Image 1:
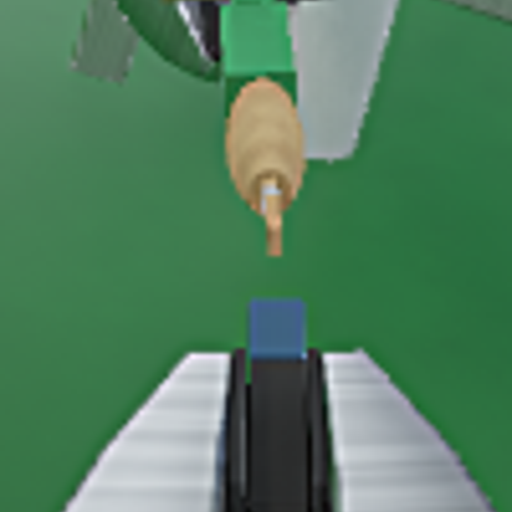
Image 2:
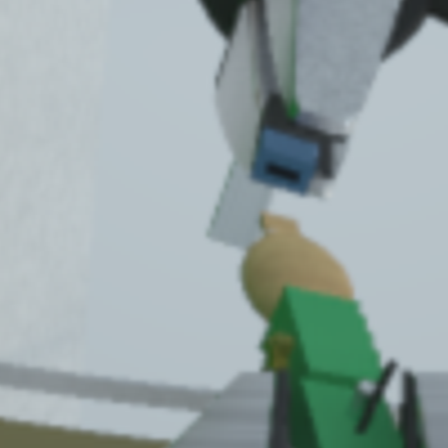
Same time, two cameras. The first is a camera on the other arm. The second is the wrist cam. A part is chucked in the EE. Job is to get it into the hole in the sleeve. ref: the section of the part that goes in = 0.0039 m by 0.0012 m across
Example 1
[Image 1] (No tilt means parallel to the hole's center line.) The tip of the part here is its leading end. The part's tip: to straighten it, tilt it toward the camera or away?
Toward, by 12°.

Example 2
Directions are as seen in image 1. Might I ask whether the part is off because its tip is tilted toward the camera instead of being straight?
No

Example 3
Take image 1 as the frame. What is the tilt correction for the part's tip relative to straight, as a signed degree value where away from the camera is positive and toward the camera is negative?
-12°

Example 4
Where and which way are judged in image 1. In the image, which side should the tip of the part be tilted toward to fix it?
Left

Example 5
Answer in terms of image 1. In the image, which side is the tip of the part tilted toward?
Right
